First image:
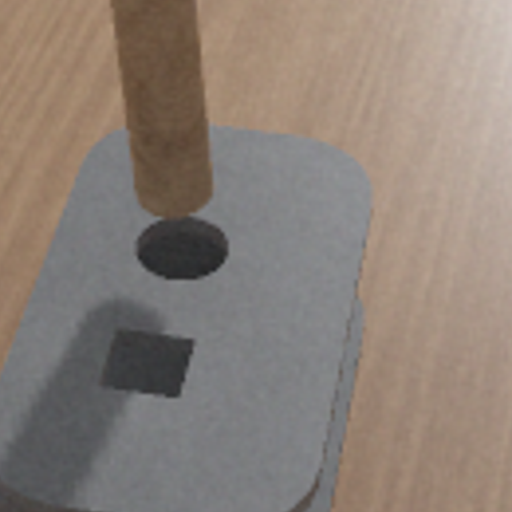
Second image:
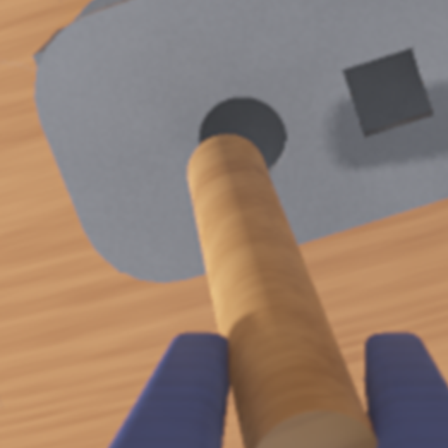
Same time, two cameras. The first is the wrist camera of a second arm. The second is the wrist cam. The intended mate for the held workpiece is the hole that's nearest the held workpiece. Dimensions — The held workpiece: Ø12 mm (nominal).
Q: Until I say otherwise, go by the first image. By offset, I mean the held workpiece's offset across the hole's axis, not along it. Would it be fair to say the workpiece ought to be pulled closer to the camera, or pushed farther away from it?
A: pulled
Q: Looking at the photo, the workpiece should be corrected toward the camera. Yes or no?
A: Yes
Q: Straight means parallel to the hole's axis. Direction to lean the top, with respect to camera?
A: Away from the camera.
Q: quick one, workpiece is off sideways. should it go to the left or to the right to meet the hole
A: to the right
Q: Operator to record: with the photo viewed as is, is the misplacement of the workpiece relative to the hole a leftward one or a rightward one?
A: Leftward
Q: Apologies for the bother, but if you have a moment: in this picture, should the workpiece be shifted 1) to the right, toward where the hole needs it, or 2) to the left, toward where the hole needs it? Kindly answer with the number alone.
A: 1
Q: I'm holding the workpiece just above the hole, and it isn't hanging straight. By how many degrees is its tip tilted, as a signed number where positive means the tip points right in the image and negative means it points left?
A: 4.3°
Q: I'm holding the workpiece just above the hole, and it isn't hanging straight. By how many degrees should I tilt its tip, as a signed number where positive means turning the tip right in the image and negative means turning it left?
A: -4.3°
